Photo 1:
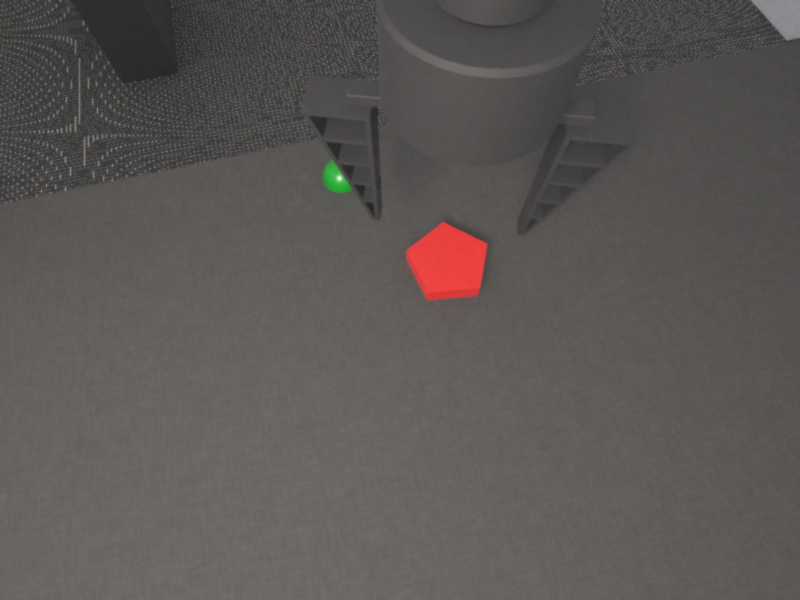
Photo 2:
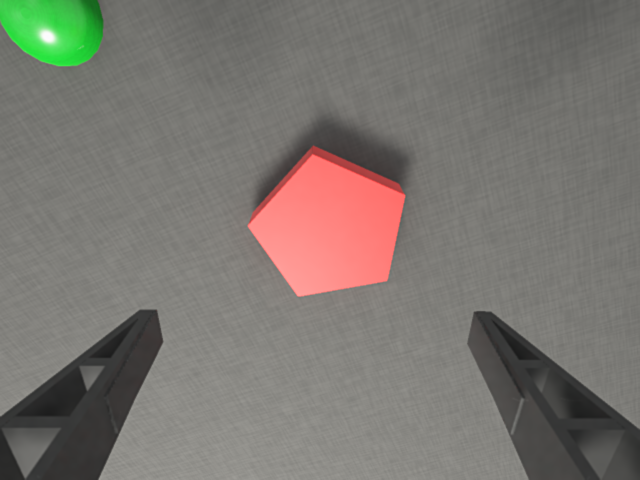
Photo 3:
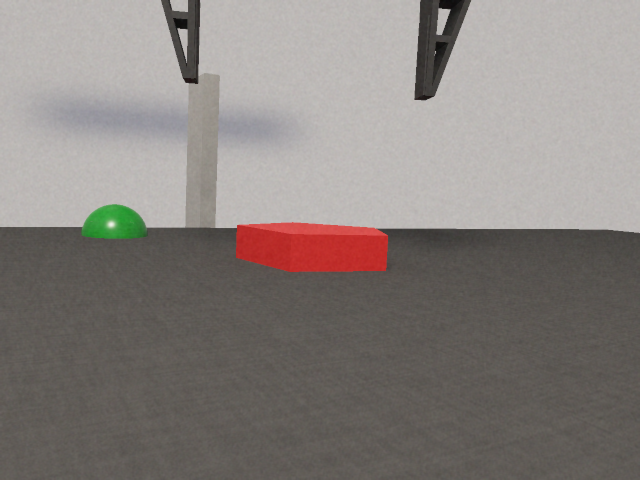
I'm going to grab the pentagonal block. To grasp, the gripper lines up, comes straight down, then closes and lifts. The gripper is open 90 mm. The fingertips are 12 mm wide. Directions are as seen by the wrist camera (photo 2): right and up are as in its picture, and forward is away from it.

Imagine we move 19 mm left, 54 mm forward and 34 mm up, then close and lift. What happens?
A finger hits the pentagonal block on the way in.

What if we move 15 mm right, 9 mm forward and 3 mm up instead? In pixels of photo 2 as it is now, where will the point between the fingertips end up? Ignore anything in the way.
(363, 310)

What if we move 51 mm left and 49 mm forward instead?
(192, 301)

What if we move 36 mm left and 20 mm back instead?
(164, 343)

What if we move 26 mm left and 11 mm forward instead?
(234, 319)

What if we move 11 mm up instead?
(315, 289)
